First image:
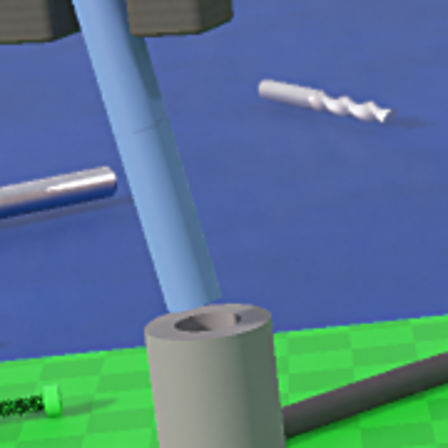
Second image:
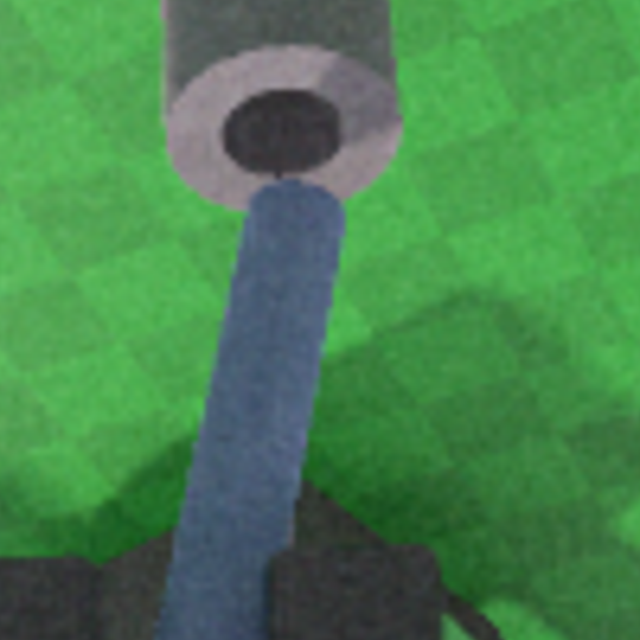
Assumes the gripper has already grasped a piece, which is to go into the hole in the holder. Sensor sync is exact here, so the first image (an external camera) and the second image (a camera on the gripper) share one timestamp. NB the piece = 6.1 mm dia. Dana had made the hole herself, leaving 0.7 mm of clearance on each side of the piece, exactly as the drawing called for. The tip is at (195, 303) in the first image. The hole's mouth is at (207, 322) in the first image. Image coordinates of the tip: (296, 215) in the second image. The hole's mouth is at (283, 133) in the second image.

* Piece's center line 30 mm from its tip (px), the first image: (113, 35)
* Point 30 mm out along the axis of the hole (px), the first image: (175, 52)
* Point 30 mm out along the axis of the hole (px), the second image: (310, 532)
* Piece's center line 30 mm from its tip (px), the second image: (217, 617)
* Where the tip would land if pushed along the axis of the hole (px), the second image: (293, 176)
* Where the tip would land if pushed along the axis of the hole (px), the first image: (198, 331)
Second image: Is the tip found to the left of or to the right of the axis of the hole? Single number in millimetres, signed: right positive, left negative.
0.4
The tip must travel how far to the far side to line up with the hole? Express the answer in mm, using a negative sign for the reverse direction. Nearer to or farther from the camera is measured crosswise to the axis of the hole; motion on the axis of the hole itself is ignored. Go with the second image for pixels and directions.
-3.8
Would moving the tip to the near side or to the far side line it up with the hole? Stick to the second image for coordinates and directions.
Near side
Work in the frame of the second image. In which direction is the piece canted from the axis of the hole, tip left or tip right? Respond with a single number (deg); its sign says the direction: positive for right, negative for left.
11
